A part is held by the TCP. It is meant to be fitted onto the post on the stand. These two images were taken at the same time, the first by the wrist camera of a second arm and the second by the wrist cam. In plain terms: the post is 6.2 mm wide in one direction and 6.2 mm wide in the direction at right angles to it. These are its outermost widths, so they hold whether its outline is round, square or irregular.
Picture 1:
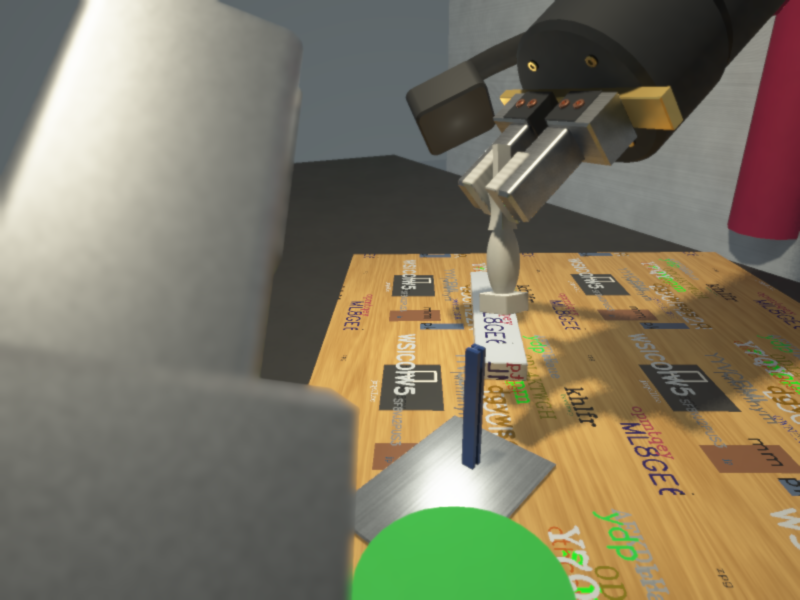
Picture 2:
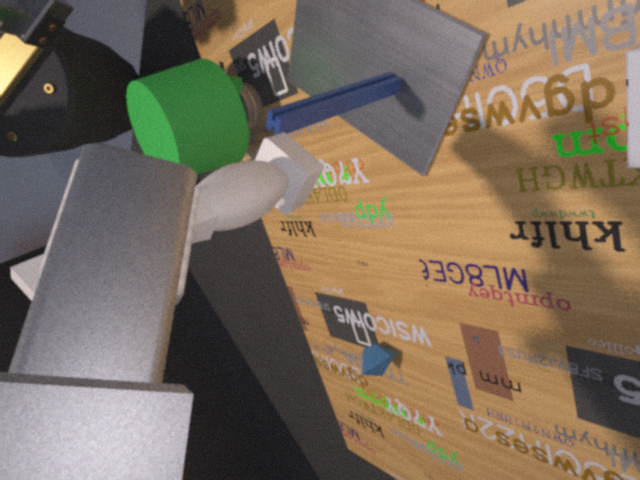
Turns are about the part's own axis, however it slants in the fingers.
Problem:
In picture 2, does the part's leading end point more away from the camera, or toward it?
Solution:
Away
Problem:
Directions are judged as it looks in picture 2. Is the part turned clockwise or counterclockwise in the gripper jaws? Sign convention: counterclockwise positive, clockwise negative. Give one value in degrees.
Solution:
12
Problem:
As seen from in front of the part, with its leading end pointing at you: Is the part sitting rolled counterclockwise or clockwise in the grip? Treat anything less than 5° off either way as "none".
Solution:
Clockwise
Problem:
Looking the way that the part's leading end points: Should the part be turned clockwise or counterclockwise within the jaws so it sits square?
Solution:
Clockwise
